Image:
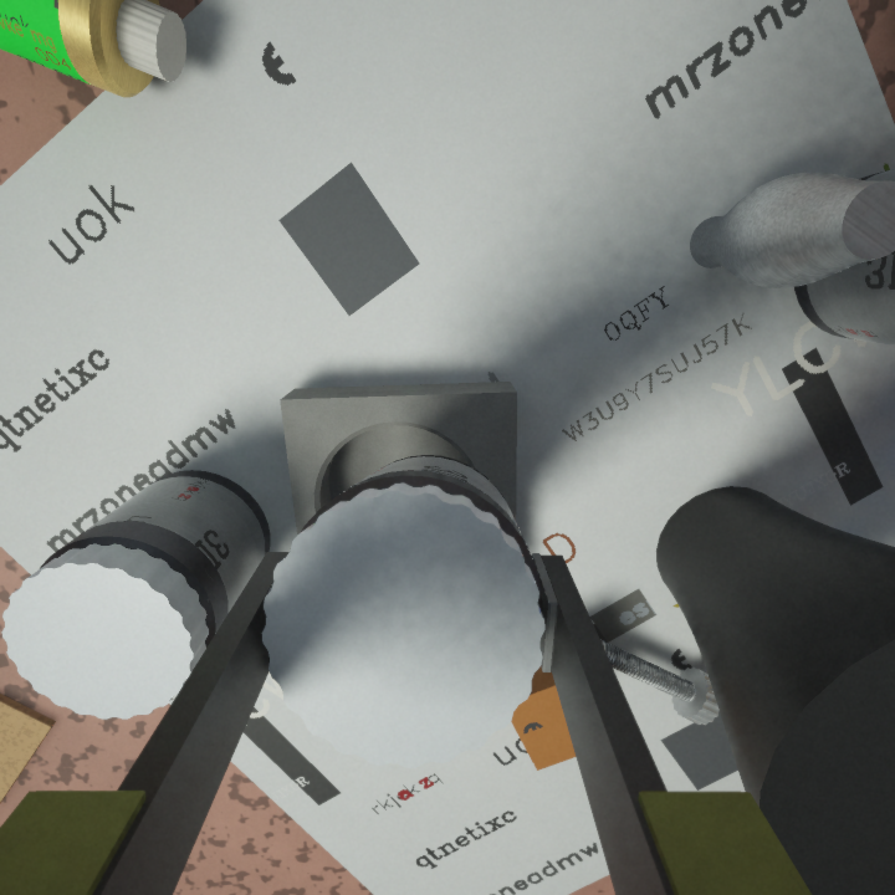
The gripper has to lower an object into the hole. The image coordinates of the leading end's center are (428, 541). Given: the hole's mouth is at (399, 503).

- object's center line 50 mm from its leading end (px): (415, 587)
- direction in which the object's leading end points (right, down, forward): [0.03, -0.06, 1.00]
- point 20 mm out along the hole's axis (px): (395, 525)
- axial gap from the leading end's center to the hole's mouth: 30.3 mm
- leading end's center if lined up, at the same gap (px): (392, 538)
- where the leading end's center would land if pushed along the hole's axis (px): (429, 506)
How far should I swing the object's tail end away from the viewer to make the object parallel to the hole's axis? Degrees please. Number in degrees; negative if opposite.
13.6
